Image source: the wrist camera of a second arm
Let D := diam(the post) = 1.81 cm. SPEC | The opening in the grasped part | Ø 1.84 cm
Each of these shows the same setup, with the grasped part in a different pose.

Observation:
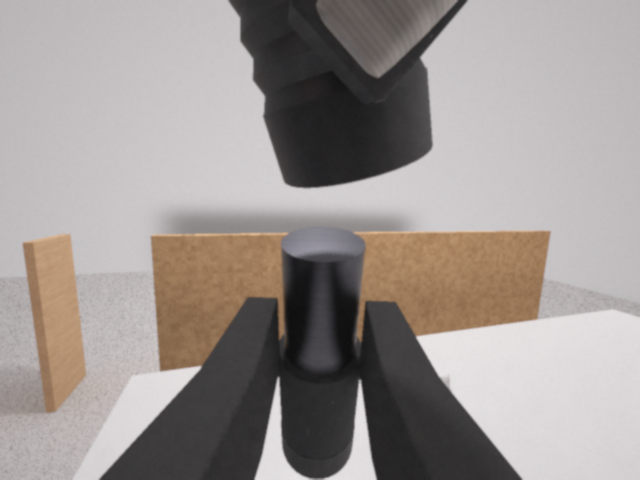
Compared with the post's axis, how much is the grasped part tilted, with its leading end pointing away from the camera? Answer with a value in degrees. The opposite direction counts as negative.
4
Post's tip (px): (323, 241)

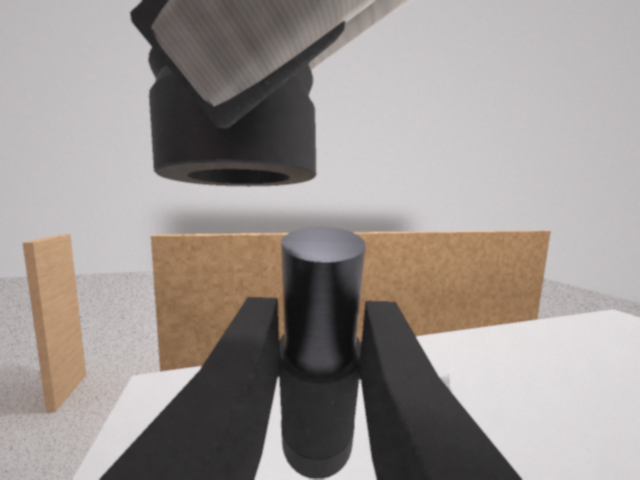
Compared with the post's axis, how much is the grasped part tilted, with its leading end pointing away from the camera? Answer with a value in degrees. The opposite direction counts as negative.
-20
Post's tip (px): (323, 241)

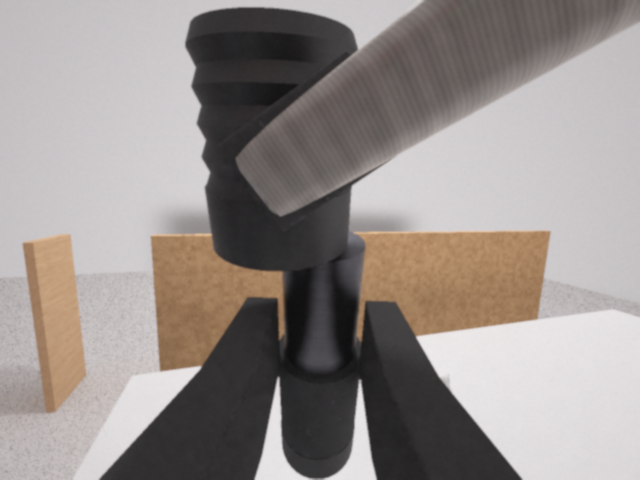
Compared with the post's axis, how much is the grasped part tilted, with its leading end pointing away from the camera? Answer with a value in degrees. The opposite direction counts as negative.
0
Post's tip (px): (323, 241)

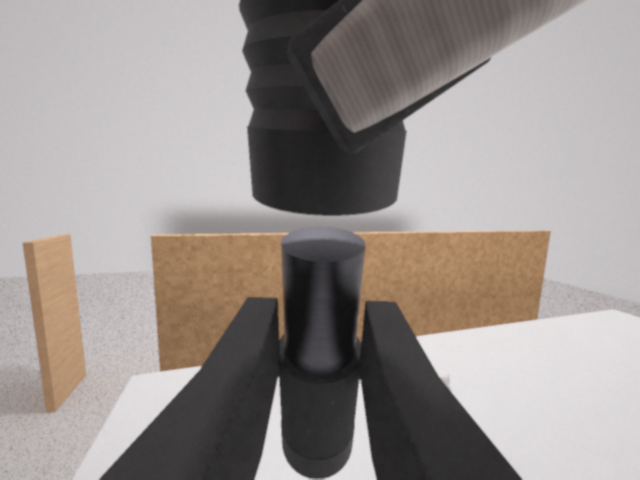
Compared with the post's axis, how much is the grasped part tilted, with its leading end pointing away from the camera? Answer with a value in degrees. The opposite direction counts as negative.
0
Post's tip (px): (323, 241)

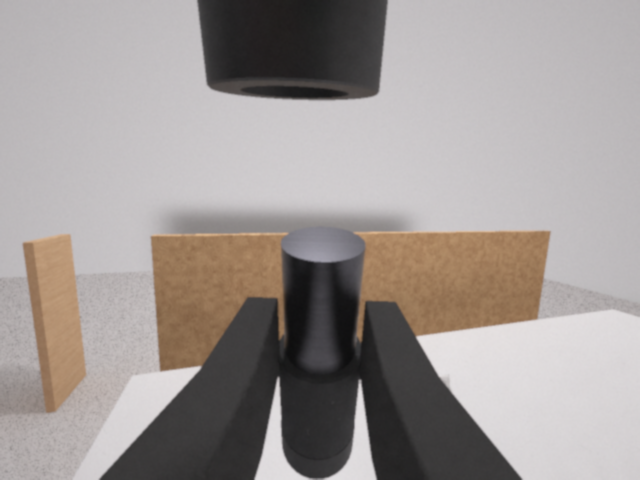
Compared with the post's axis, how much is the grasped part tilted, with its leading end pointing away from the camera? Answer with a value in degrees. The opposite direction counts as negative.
-2
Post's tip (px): (323, 241)
